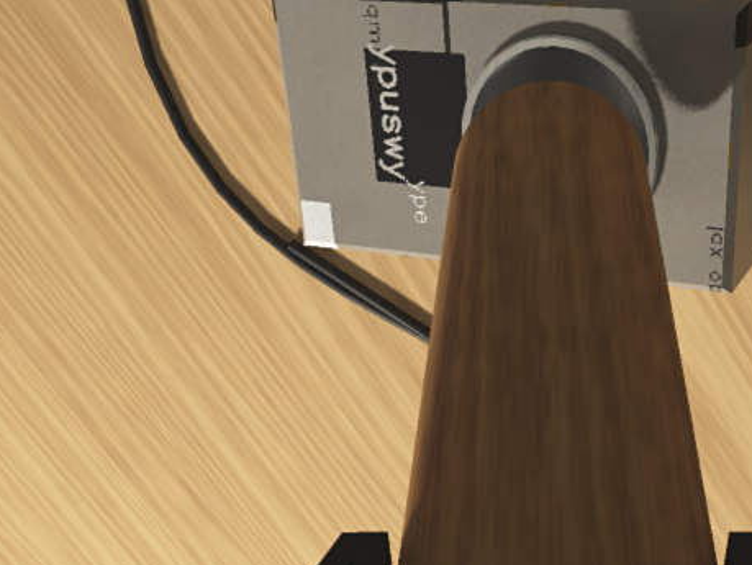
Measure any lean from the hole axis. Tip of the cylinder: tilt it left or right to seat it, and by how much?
Right by 22°

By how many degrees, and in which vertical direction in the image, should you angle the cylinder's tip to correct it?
3° down

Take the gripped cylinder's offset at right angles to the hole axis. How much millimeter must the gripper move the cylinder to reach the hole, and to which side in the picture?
5 mm to the left

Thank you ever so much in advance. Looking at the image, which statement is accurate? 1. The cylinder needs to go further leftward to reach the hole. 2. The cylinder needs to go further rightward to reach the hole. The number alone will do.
1
